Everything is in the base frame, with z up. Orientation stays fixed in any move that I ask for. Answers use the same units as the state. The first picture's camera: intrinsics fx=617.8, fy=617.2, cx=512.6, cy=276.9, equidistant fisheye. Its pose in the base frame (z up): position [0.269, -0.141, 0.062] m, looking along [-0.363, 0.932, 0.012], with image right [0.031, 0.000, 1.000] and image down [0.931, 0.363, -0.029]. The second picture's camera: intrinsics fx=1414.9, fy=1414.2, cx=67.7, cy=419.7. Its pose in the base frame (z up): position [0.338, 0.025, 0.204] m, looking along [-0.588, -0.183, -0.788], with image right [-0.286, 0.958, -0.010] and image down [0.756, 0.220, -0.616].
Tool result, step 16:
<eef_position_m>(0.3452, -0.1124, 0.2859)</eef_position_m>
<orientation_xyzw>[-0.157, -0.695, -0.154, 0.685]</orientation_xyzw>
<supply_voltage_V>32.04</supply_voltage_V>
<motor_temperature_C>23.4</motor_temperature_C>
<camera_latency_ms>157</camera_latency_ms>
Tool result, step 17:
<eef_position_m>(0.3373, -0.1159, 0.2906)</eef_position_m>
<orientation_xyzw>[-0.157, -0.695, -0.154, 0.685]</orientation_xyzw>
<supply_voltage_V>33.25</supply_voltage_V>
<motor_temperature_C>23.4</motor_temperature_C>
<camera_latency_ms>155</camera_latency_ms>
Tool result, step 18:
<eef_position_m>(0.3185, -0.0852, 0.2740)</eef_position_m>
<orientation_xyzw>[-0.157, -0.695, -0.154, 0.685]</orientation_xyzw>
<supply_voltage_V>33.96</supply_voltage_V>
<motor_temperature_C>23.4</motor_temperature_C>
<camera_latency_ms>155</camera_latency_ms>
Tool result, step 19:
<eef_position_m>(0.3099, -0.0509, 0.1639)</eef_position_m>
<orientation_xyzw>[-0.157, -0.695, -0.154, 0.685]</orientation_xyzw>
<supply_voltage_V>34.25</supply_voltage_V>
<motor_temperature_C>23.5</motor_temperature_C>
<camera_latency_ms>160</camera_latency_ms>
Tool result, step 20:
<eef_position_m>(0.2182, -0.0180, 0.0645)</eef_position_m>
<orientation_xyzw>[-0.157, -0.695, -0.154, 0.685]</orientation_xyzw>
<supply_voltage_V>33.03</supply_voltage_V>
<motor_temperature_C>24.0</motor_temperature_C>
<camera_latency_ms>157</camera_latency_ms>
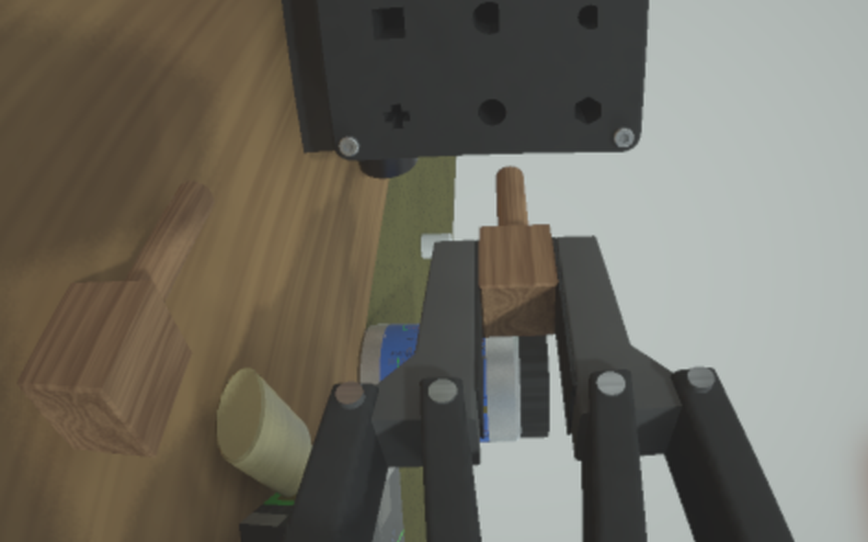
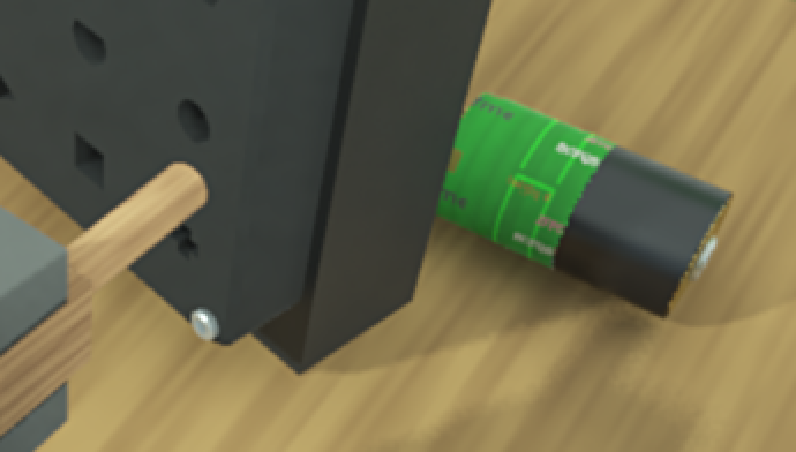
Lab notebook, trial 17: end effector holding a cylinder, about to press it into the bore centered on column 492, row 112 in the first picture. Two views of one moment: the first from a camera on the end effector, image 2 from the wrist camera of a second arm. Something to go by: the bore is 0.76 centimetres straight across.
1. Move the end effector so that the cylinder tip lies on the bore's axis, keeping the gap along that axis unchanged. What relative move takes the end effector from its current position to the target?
(-0.0076, -0.0108, -0.0041)
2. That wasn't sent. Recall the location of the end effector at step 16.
(0.3452, -0.1124, 0.2859)
